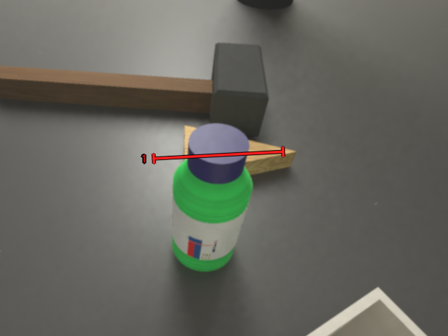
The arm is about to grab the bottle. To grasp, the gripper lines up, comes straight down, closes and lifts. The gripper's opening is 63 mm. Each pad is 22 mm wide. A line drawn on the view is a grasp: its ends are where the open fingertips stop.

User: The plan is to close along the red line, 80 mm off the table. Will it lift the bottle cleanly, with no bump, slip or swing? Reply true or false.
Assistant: true
